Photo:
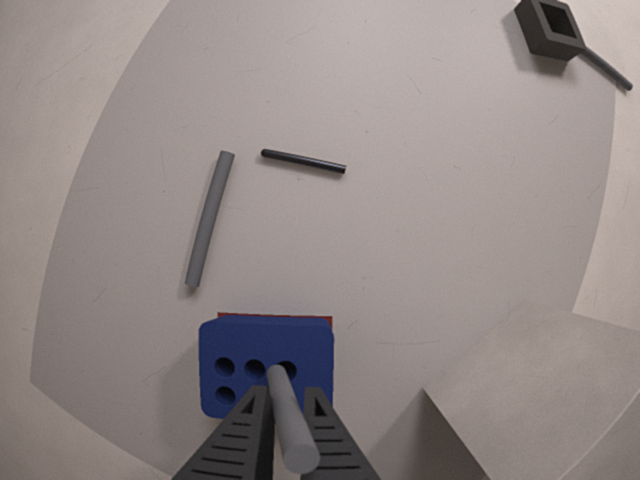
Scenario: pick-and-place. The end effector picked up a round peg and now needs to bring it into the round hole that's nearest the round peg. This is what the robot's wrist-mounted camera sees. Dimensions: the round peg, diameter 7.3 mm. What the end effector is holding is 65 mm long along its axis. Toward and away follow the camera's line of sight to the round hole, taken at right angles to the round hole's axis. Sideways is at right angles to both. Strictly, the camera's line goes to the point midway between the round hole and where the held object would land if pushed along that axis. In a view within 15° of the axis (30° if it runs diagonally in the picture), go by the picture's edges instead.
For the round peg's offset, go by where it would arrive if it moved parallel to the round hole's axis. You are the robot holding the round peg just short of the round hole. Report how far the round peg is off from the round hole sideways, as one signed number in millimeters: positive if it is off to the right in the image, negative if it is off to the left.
-3 mm

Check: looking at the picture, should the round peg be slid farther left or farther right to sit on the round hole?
Farther right

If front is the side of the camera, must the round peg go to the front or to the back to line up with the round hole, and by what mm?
To the front, 2 mm.

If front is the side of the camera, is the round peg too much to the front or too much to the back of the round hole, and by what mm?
Too much to the back, 2 mm.

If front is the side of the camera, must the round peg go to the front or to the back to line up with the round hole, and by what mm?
To the front, 2 mm.

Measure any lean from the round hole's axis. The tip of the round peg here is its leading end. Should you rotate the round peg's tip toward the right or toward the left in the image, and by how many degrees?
Toward the right, 10°
